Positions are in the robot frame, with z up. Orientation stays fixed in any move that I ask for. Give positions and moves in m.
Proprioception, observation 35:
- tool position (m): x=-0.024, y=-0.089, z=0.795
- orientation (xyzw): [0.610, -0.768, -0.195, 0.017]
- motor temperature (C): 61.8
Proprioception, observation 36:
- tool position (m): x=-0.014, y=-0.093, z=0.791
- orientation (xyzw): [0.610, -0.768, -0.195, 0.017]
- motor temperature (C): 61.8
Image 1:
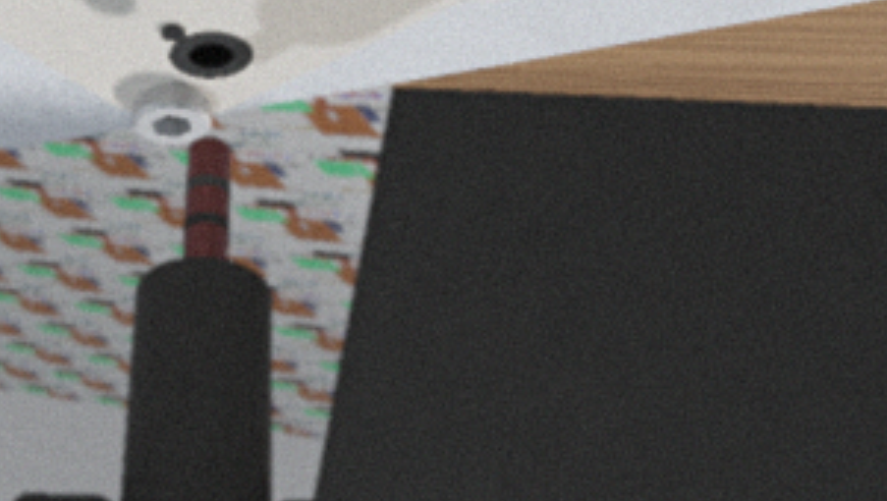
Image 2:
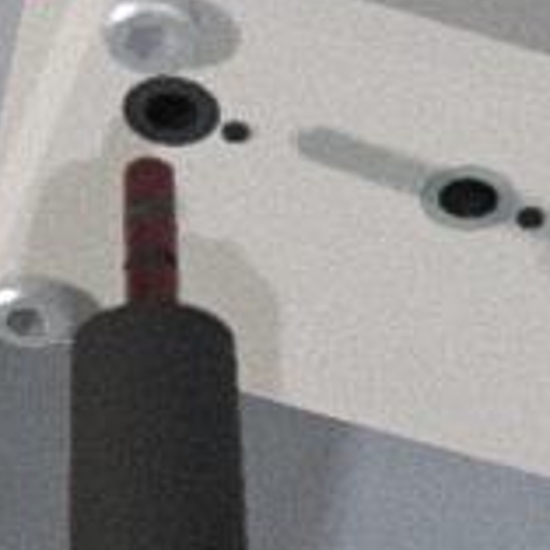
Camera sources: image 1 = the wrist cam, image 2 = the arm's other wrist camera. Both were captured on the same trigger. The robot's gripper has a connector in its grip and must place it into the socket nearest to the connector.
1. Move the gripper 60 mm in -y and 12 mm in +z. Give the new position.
x=-0.014, y=-0.153, z=0.803
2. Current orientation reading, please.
[0.610, -0.768, -0.195, 0.017]
